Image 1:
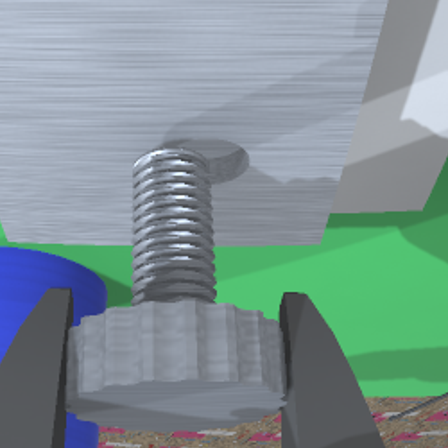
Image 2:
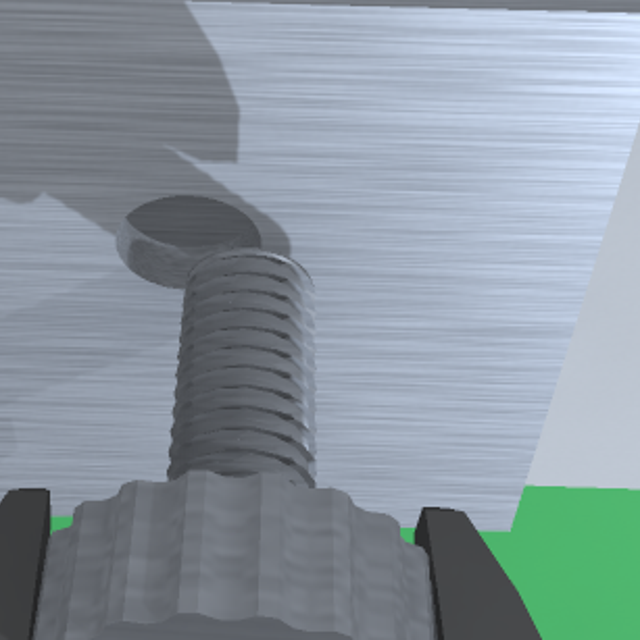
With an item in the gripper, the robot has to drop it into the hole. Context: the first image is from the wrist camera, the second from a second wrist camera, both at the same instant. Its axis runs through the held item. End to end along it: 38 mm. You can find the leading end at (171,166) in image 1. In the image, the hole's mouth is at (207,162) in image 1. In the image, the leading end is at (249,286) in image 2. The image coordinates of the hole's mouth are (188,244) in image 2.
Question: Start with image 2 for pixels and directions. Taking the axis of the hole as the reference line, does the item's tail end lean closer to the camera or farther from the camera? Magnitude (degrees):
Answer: 1° closer
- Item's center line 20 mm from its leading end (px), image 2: (241,486)

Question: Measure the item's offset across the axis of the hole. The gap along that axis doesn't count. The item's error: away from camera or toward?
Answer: Away from the camera.

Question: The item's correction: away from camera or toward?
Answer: Toward the camera.
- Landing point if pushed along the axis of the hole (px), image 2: (249,265)
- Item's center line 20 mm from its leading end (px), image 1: (173,288)

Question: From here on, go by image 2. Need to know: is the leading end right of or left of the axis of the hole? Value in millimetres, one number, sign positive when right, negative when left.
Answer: 6

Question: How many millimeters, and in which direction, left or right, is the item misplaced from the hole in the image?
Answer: 6 mm, right

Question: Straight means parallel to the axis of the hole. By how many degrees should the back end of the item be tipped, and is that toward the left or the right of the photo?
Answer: 2°, toward the right.

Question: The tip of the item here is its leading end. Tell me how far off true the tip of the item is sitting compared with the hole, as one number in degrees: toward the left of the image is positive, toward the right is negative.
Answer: -2°
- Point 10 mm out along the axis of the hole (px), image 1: (208,218)
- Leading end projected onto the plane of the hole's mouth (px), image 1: (171,152)
